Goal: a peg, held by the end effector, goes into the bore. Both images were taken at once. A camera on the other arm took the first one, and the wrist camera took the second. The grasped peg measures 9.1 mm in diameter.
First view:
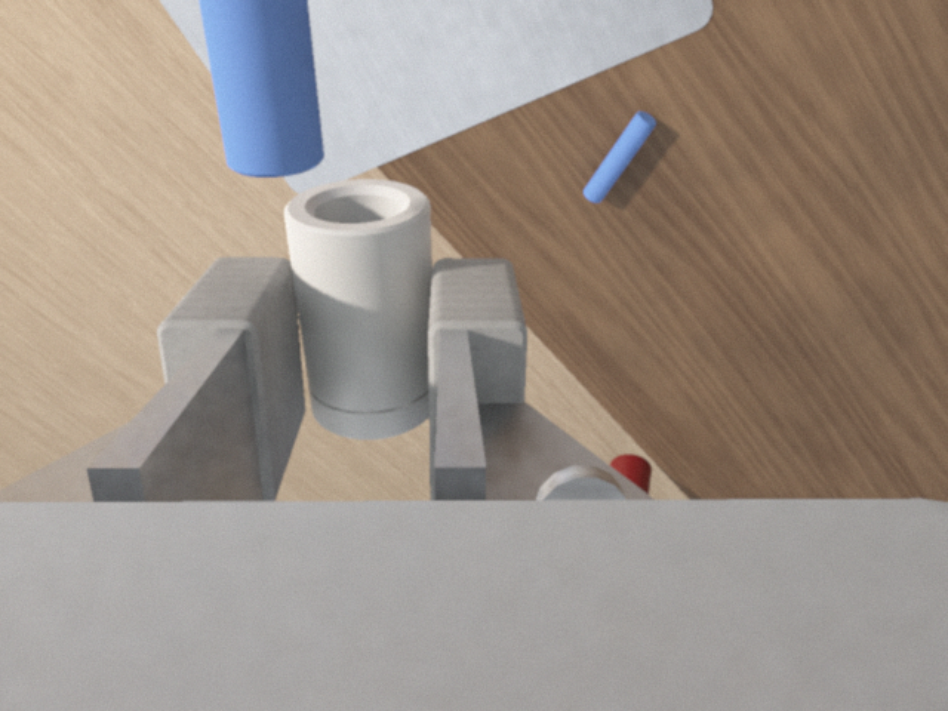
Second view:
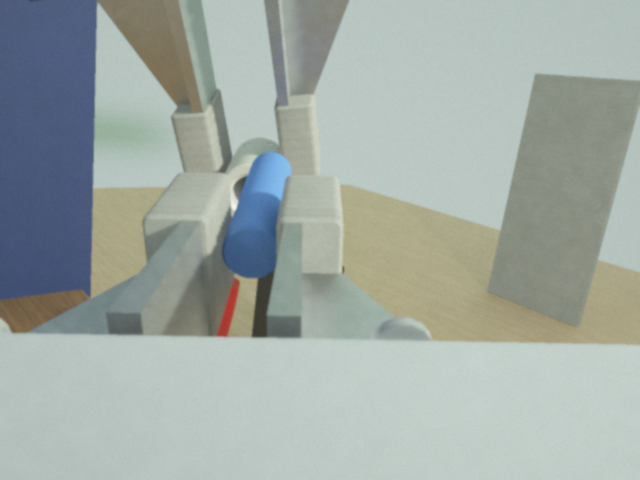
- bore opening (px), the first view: (357, 203)
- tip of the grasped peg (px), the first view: (276, 162)
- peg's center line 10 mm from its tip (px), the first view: (261, 54)
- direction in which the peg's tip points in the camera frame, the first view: [0.01, 0.85, 0.53]
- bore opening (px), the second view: (250, 195)
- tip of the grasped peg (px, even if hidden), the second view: (271, 171)
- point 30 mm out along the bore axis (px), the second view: (234, 248)
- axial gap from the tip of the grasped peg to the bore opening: 7.3 mm
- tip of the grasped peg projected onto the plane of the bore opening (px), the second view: (273, 162)
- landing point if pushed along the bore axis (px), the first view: (286, 233)

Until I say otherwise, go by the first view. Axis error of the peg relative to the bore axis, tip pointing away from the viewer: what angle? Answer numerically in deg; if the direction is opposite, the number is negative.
0

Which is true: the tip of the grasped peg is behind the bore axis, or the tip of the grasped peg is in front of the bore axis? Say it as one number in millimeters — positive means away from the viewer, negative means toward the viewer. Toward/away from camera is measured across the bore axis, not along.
-6.6

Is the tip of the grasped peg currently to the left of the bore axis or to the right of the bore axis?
left

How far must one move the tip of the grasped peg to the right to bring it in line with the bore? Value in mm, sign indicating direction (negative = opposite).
7.6

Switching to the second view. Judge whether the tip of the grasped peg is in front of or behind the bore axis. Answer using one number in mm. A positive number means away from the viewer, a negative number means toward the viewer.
-9.6
